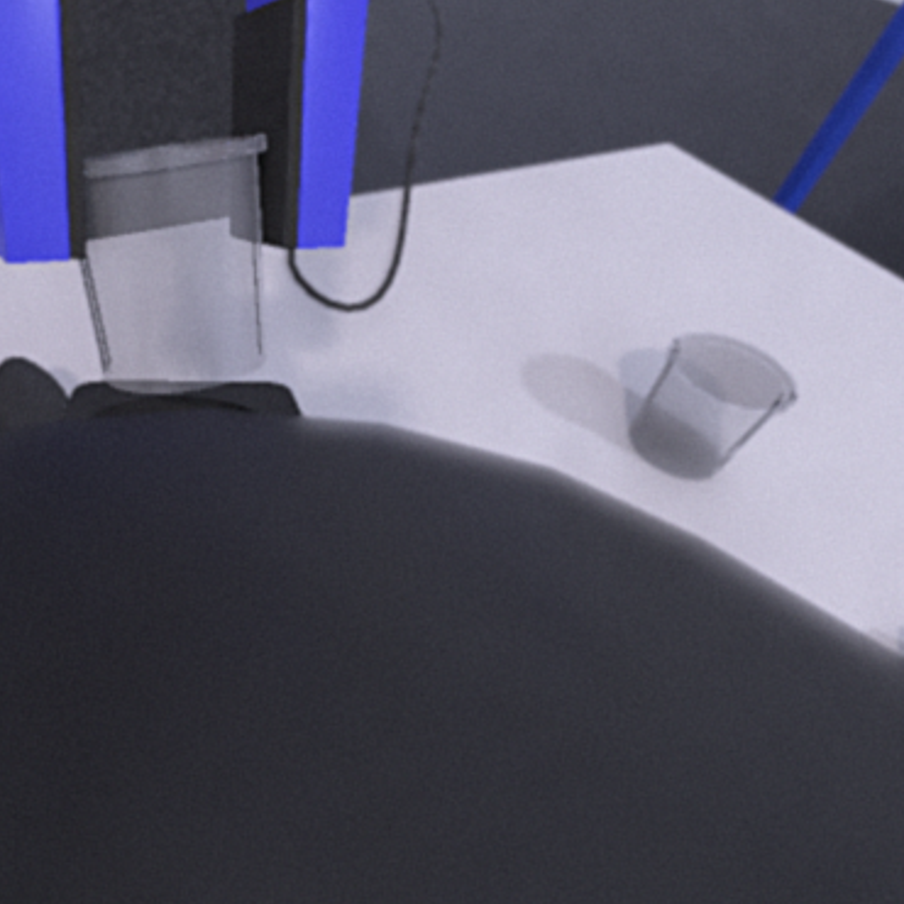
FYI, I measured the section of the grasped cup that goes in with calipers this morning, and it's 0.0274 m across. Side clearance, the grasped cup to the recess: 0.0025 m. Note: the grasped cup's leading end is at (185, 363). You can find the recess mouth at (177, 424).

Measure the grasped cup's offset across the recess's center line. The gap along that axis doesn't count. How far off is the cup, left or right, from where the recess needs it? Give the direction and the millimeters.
1.4 mm right

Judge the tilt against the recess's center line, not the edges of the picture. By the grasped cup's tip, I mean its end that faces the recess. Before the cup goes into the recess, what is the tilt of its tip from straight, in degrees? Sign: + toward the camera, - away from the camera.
-2°

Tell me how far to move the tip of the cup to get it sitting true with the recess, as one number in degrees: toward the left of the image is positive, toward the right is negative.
8°

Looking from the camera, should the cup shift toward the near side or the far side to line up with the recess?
Far side

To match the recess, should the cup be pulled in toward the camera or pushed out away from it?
Pushed out
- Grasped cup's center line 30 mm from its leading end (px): (159, 179)
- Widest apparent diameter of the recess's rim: 184 px
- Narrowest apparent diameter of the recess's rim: 65 px
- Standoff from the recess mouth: 12.6 mm
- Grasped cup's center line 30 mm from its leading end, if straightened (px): (186, 177)
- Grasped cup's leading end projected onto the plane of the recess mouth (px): (185, 434)
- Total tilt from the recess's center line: 8 deg
